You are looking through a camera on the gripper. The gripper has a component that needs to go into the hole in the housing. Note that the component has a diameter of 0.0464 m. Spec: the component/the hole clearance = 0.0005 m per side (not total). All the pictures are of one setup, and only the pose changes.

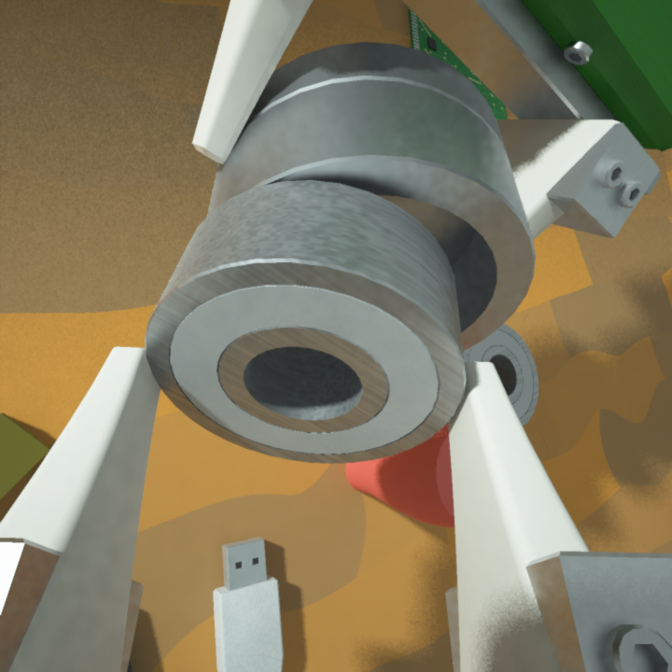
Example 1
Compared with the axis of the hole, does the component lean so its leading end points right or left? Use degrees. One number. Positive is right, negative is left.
5
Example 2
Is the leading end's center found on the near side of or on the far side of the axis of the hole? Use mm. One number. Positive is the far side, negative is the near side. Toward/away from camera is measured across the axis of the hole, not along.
-4.0
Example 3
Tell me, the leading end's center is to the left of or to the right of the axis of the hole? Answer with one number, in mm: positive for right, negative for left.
-8.1
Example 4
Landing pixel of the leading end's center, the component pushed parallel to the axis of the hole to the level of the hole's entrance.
x=318, y=284

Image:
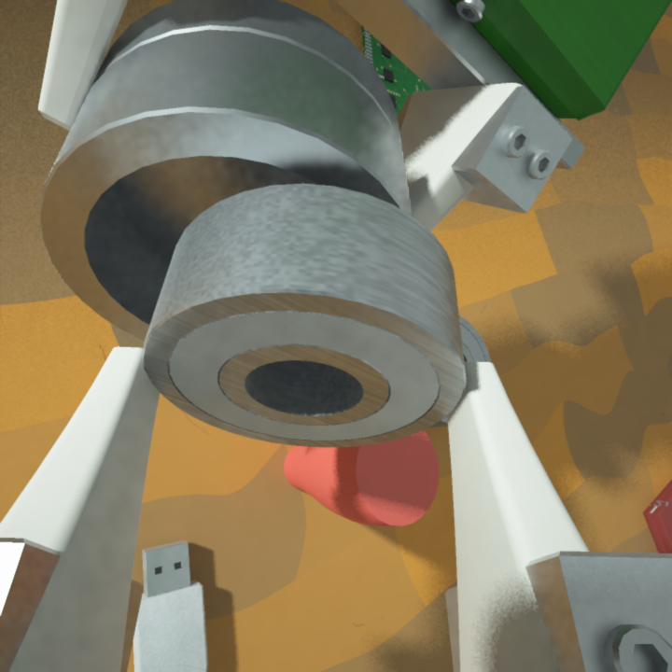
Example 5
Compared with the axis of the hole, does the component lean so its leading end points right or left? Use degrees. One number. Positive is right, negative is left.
4
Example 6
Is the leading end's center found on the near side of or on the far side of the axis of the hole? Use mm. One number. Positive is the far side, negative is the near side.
0.2
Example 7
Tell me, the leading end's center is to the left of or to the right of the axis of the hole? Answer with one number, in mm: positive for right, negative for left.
12.8
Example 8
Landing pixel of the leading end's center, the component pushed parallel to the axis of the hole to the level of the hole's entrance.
x=313, y=285

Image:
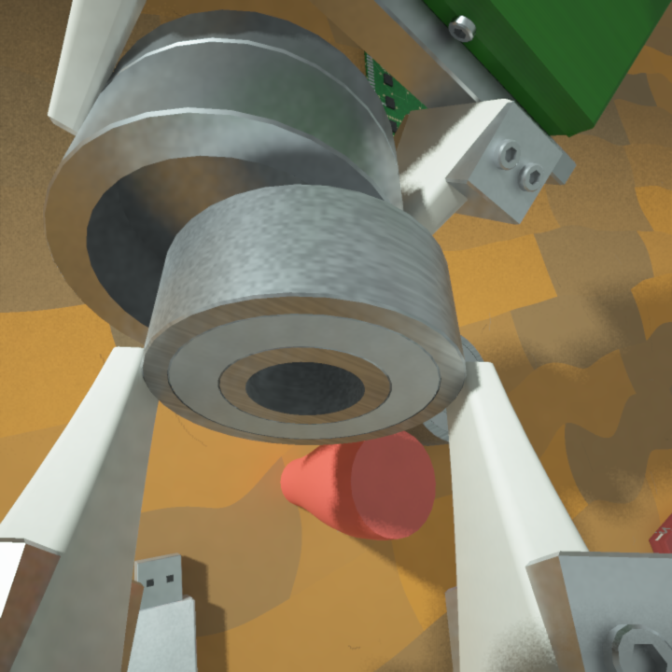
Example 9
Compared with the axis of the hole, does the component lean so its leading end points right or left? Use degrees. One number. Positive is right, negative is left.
-1
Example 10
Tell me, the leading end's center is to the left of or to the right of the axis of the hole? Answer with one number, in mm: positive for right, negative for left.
12.6
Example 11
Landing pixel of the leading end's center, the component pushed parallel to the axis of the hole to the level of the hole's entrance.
x=308, y=281

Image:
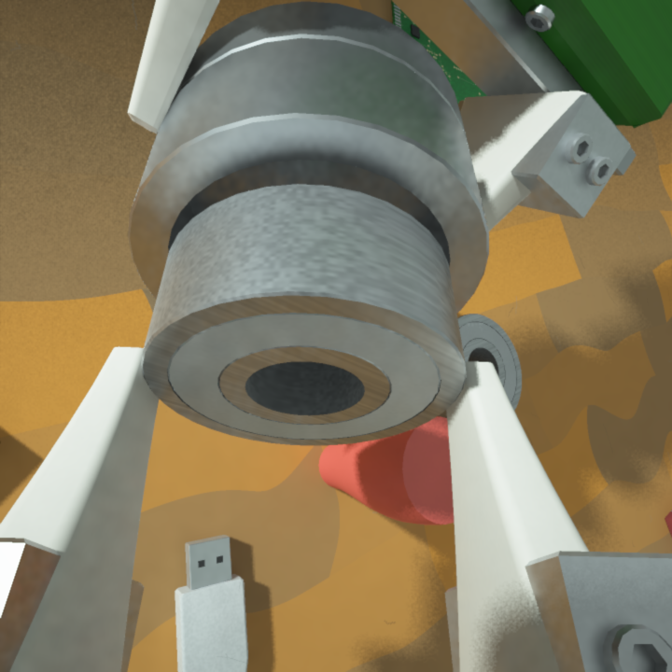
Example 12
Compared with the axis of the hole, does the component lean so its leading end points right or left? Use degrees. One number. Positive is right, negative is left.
0
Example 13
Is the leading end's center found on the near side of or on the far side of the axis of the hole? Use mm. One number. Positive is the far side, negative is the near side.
0.0
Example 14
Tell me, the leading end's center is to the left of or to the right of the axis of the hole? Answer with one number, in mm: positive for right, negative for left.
0.0
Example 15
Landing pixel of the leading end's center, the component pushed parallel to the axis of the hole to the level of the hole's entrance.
x=310, y=277

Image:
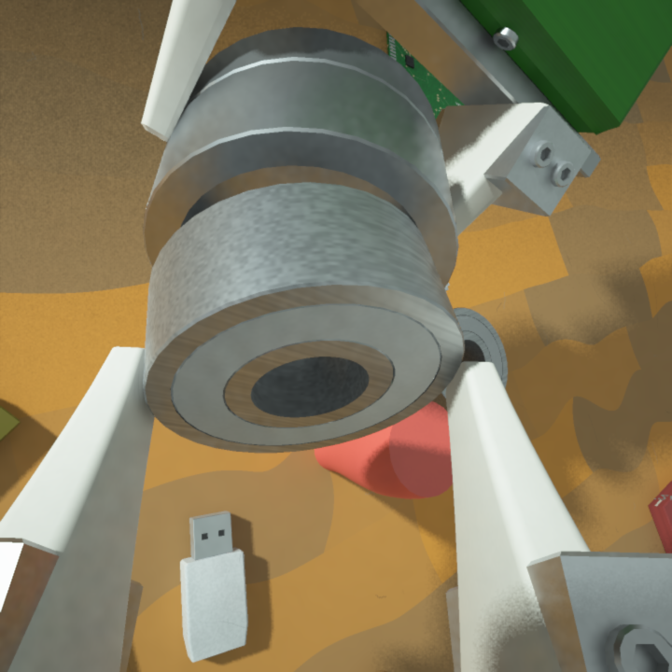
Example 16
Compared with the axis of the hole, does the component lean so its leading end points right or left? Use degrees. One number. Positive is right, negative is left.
-10
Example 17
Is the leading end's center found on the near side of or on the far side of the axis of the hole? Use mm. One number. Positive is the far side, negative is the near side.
-6.8
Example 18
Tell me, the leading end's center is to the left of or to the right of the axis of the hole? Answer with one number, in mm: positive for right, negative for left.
-0.9
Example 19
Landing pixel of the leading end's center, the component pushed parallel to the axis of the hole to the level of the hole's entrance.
x=298, y=243

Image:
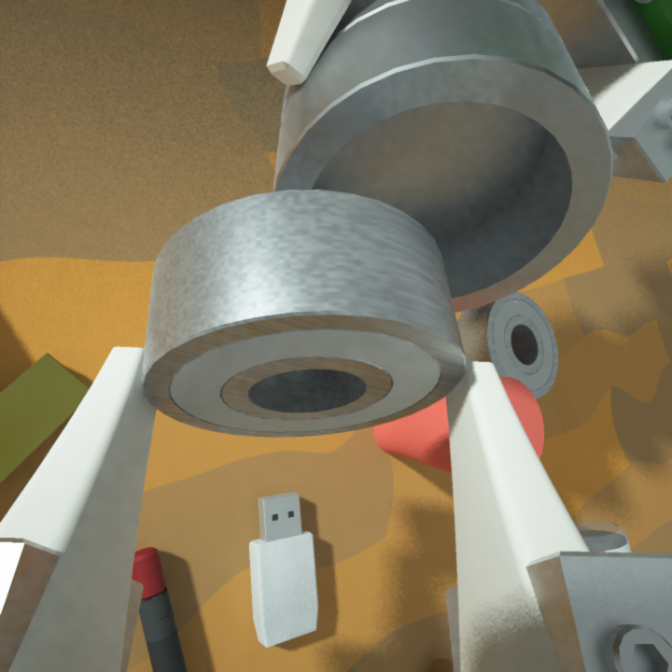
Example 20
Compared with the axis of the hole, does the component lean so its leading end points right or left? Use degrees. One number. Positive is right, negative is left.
-5
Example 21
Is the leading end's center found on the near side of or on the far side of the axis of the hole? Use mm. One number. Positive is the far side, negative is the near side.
-3.1
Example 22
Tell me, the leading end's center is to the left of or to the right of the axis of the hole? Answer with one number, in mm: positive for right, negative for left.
-23.5
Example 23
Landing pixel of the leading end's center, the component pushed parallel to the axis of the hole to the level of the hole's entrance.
x=305, y=221

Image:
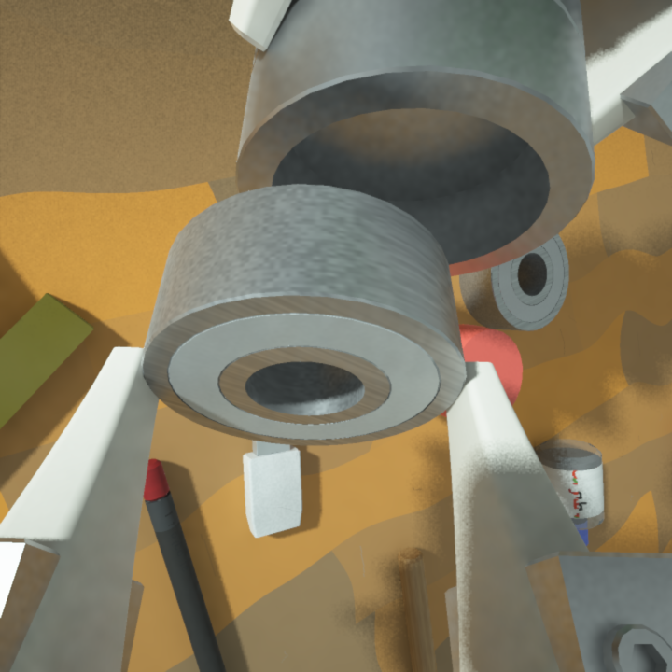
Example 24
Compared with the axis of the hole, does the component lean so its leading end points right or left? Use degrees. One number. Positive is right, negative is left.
-4
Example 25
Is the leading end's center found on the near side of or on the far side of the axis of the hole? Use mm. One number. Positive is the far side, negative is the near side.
-0.4
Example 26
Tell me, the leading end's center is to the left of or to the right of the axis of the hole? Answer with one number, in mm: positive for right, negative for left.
-15.2
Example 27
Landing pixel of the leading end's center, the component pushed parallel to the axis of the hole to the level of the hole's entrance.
x=319, y=203

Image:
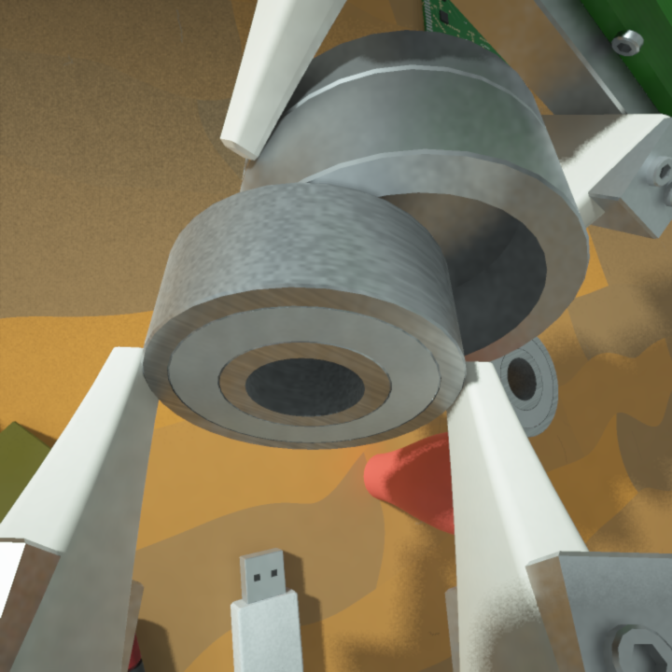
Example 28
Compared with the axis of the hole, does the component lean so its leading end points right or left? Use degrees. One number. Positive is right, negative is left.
0
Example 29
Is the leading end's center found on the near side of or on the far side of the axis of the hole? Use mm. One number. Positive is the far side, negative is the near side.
-3.1
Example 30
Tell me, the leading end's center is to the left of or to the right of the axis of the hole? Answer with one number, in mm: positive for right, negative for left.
-15.7
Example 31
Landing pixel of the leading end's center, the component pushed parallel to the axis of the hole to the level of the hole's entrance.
x=309, y=293
